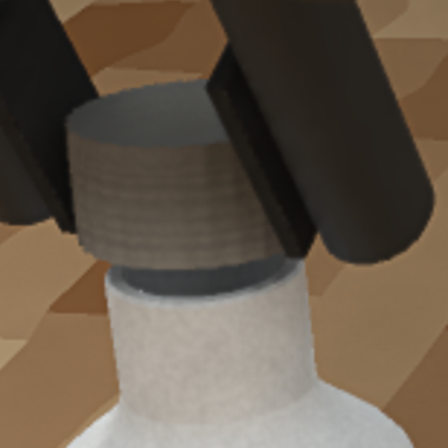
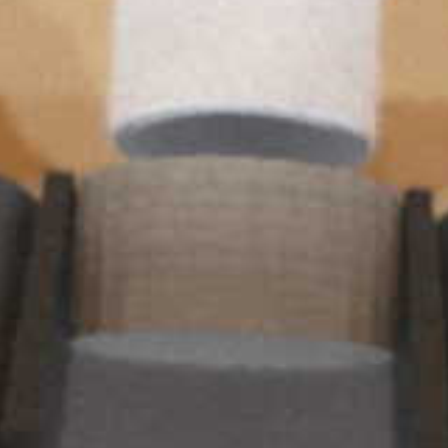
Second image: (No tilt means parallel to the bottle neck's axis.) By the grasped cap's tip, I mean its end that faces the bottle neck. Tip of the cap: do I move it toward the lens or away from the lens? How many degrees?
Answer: Away from the lens, 4°
